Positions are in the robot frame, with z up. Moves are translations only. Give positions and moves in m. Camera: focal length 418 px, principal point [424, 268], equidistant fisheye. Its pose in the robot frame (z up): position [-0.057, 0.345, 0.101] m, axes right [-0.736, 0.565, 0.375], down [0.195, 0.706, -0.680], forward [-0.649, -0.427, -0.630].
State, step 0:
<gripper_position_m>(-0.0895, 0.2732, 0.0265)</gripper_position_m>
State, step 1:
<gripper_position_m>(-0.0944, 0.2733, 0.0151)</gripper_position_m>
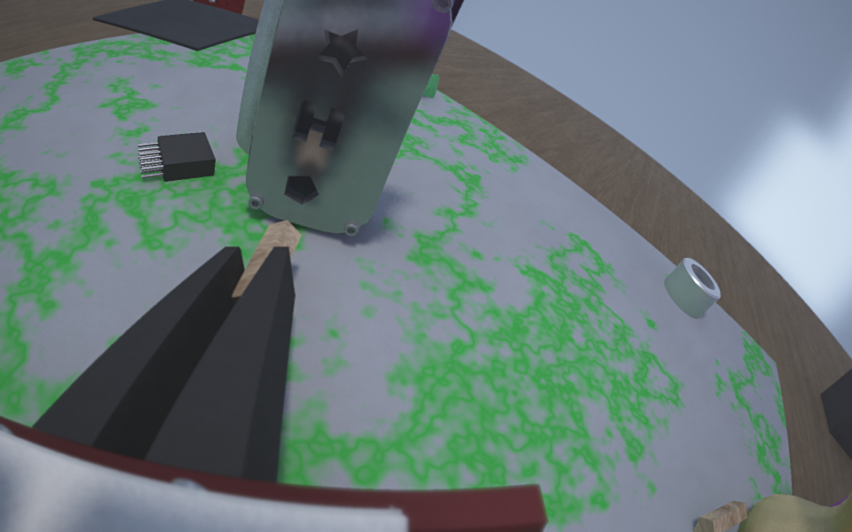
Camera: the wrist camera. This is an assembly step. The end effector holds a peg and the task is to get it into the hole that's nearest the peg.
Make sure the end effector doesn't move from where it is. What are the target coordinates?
(-0.0944, 0.2733, 0.0151)

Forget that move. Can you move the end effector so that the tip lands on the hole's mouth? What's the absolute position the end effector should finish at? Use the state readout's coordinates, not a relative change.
(-0.1058, 0.2580, 0.0192)
